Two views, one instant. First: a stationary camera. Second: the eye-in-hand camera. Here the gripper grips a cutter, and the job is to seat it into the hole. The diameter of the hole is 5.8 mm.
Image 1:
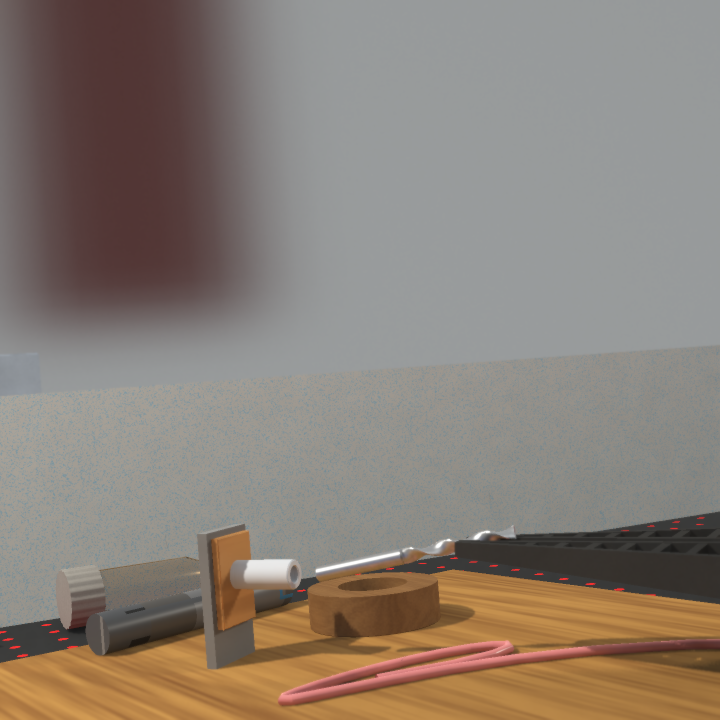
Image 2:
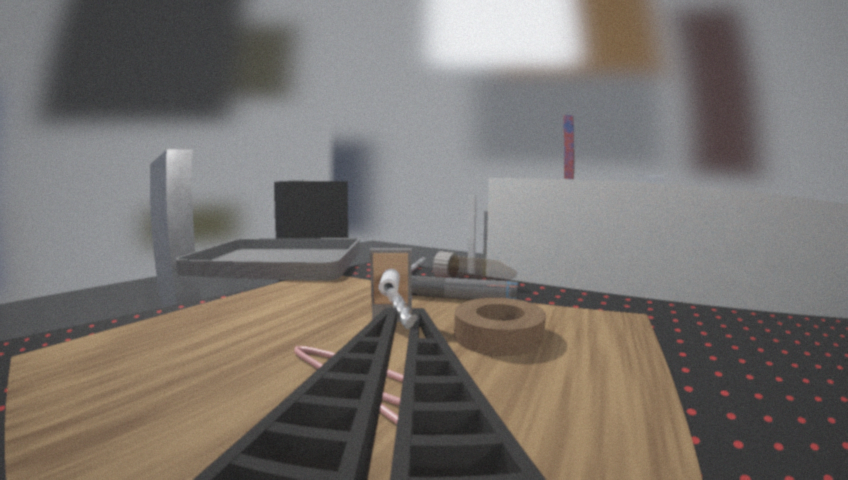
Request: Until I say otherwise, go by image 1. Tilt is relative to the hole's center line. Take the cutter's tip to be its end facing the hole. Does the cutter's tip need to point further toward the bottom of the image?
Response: No

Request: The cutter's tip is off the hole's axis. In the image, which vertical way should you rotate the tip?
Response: Up

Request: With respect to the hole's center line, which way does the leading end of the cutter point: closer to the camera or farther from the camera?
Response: Closer

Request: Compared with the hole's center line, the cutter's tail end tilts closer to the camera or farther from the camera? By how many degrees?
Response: Farther, 7°

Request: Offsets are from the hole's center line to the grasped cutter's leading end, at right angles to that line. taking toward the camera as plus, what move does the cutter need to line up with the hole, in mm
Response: +2.4 mm

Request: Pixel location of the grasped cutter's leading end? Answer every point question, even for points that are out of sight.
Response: [317, 574]

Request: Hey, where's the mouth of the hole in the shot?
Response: [294, 574]

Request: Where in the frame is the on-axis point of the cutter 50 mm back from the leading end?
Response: [451, 545]

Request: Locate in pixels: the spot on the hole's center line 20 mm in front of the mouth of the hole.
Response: [344, 574]

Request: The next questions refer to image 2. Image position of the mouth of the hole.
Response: [388, 287]

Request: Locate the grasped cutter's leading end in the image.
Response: [391, 293]

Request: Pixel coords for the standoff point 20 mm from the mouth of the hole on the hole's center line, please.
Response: [385, 299]

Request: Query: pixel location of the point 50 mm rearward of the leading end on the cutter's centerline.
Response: [402, 309]

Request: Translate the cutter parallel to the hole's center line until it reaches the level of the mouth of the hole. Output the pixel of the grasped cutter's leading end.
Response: [392, 288]

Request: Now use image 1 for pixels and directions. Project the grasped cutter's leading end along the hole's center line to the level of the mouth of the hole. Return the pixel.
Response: [298, 574]
